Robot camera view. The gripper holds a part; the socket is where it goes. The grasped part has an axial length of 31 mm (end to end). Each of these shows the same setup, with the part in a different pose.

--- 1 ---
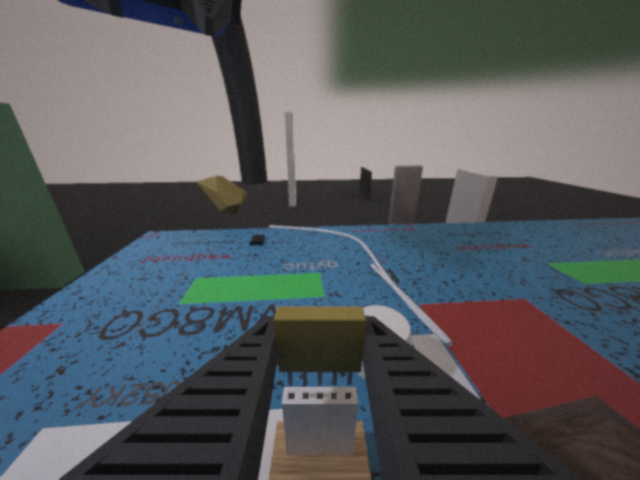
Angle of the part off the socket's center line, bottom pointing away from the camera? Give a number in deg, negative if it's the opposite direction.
0
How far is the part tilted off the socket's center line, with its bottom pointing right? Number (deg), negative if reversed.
0
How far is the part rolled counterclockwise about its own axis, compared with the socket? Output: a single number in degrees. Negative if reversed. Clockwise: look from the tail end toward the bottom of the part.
0
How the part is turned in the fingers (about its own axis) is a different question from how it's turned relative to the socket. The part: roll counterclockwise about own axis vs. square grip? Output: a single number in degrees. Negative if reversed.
0
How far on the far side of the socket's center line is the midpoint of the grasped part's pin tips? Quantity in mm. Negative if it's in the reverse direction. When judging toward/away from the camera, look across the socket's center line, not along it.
0.0
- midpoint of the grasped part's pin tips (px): (320, 383)

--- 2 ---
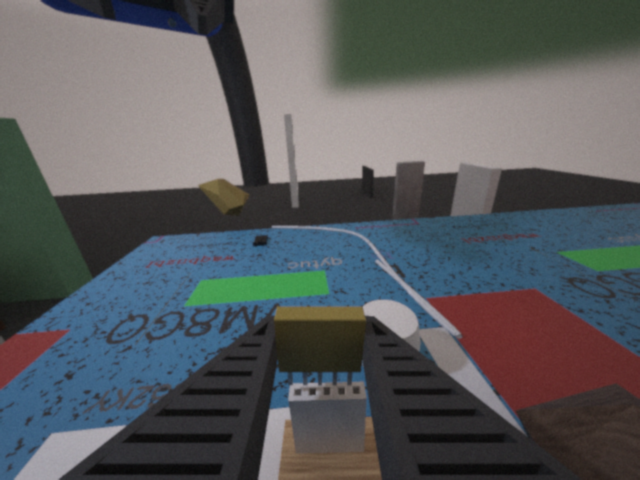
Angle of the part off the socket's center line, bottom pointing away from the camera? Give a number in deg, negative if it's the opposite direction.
0
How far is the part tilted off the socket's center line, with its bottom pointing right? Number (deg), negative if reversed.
-2
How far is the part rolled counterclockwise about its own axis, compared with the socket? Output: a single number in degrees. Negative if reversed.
0
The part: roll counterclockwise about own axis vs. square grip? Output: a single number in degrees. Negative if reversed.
0
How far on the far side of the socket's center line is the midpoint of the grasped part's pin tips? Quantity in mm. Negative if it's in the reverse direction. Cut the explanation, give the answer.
0.9
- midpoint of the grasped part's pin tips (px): (320, 383)

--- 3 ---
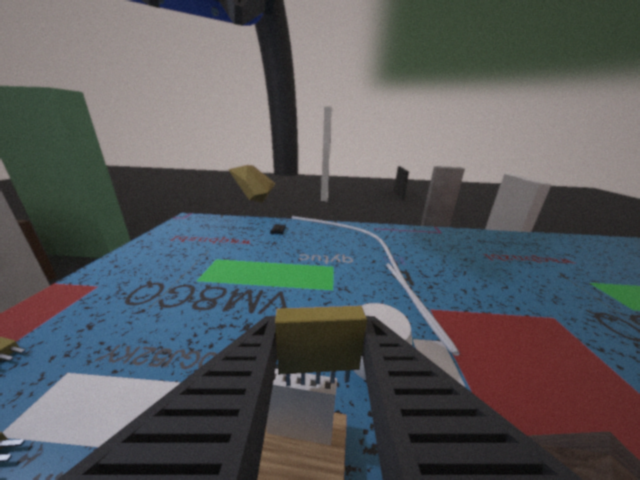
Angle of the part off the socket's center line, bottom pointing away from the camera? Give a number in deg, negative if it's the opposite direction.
0
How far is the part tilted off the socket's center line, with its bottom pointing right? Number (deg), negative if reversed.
0
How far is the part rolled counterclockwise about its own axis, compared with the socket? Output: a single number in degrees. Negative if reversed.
14
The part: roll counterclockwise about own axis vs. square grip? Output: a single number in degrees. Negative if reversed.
5
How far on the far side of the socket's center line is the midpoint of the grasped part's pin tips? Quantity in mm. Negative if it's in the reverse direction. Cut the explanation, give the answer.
-2.7
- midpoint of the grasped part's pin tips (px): (317, 382)

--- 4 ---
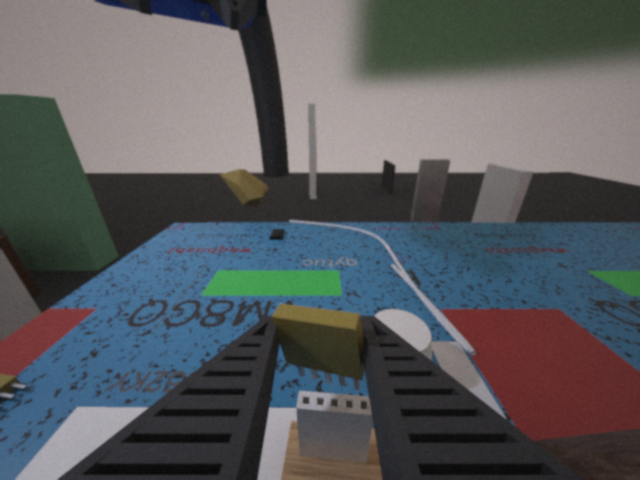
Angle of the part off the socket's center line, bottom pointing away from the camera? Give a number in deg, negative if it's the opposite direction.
2
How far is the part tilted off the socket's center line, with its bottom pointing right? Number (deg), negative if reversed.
9
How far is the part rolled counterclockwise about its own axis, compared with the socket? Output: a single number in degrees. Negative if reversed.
-15
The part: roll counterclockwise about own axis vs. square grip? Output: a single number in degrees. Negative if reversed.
-20
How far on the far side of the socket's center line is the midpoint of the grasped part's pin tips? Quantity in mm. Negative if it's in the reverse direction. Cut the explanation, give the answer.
2.8
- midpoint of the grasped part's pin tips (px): (328, 380)

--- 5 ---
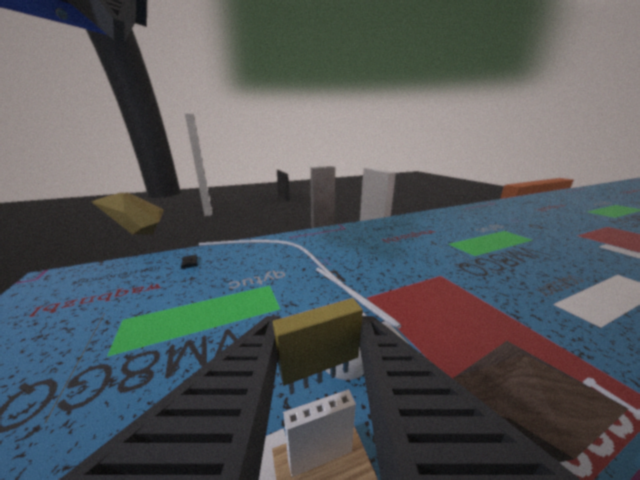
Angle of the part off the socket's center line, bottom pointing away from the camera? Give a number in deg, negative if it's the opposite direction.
3
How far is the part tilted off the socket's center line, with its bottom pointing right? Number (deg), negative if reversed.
0
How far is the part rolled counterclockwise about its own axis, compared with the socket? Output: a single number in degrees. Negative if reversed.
3
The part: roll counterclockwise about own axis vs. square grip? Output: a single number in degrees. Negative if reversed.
22
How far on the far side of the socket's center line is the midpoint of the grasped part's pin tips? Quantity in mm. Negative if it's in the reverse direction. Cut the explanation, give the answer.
0.1
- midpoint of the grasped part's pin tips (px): (319, 381)

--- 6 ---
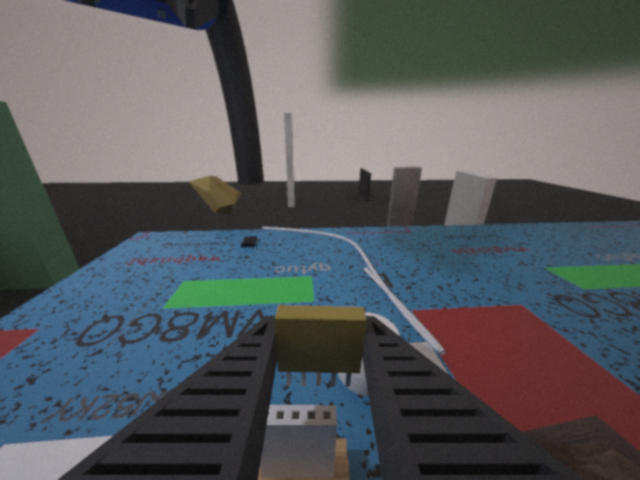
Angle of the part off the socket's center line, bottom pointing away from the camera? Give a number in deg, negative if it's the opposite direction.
-1
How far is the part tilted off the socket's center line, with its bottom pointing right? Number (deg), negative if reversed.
-1
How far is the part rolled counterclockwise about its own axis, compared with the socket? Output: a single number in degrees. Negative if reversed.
0
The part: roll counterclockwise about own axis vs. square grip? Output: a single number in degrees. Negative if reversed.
0
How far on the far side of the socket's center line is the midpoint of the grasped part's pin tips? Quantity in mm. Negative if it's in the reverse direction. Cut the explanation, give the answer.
6.5
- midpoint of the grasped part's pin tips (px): (318, 383)

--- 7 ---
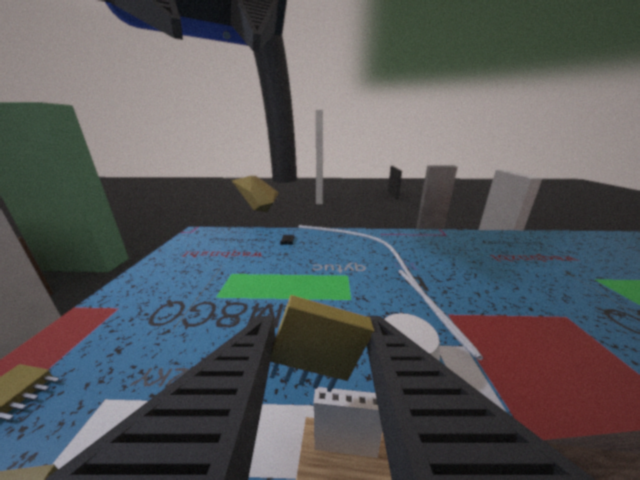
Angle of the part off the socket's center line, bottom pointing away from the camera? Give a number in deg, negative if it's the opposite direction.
-5
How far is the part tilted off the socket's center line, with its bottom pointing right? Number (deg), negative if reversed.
-19
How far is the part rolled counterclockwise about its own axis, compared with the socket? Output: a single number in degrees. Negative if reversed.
6
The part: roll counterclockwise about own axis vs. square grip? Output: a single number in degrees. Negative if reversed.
1
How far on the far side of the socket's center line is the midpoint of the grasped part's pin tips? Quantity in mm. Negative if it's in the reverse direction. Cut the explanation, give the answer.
-4.7
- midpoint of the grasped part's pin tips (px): (300, 383)

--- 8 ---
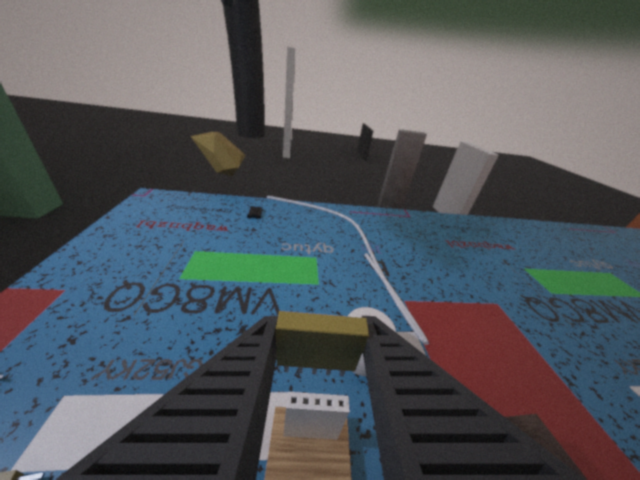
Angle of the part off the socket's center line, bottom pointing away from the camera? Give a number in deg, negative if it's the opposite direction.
3
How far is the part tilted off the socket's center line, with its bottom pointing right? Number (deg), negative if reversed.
1
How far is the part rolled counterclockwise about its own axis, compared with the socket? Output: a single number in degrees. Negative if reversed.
0
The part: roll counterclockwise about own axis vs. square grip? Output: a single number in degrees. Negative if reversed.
-1
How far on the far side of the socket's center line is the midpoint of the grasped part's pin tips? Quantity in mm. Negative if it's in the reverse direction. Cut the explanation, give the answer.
-1.5
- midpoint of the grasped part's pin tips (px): (314, 372)
